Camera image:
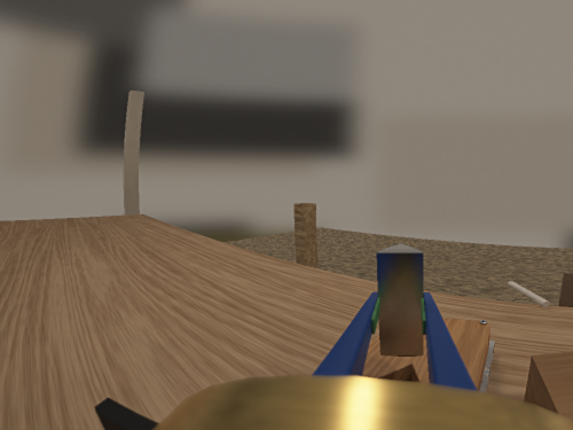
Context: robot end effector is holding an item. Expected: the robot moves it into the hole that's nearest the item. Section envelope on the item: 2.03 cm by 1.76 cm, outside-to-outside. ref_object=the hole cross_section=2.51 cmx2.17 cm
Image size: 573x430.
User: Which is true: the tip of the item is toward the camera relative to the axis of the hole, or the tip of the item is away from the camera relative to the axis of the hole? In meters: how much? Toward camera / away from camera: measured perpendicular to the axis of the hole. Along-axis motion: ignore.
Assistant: away, 0.0006 m
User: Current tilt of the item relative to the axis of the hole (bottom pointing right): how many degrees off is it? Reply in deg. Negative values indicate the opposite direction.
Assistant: 0
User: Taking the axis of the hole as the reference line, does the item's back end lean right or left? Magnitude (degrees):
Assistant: 0 deg
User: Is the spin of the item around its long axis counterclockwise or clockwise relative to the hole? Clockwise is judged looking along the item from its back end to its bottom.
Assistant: counterclockwise
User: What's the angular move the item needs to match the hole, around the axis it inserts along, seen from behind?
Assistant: 18 degrees clockwise
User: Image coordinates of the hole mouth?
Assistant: [403, 377]
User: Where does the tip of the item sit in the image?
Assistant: [402, 351]
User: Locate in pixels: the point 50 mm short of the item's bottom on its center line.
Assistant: [400, 255]
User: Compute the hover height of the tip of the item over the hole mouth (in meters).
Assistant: 0.0155 m
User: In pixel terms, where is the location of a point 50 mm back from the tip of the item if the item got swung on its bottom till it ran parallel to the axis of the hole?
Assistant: [401, 255]
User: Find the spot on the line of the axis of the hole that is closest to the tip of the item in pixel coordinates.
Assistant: [402, 352]
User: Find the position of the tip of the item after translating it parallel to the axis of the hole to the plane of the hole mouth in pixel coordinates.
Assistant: [402, 376]
